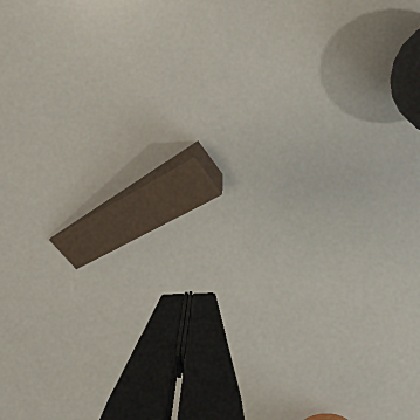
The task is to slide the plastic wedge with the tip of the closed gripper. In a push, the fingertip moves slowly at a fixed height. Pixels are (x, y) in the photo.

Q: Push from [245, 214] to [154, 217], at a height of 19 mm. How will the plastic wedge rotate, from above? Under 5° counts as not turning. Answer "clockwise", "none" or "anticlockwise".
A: none
